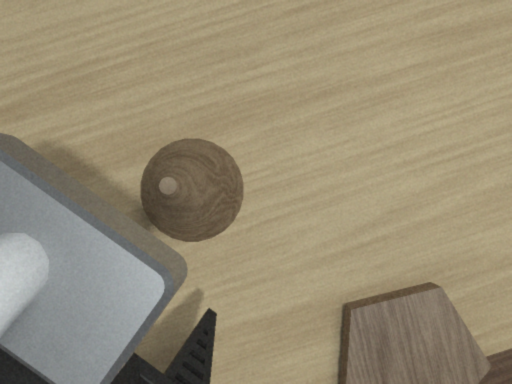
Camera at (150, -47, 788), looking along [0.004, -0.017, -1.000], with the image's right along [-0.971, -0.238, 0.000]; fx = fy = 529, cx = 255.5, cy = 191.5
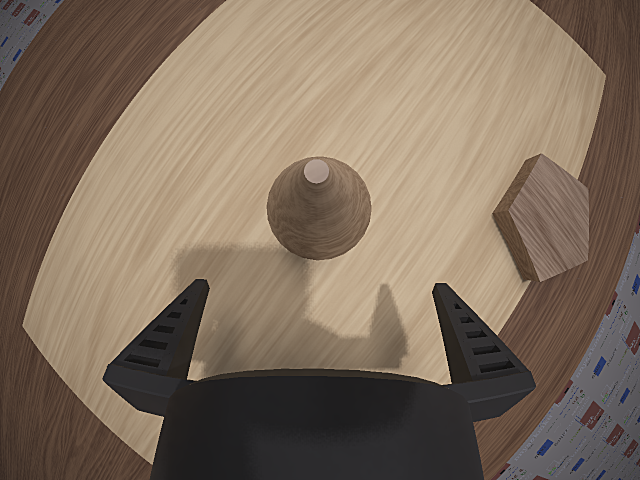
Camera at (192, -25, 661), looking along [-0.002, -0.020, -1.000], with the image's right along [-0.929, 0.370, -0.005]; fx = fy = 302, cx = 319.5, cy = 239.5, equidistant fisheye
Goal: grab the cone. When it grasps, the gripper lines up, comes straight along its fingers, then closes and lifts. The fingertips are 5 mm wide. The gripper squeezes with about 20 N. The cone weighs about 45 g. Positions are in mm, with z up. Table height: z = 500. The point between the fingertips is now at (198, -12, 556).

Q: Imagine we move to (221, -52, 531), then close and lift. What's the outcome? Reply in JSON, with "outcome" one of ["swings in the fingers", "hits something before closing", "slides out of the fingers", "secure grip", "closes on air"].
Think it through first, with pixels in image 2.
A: Open fingertips: (158, 214) and (330, 214)
Their height above the table: 31 mm
Way in: a finger hits the cone at (331, 227).
Answer: {"outcome": "hits something before closing"}

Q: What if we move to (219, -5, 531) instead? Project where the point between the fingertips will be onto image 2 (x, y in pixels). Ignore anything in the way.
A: (281, 311)

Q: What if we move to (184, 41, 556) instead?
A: (403, 396)

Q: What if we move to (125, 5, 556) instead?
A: (506, 253)

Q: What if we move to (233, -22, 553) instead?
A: (222, 293)
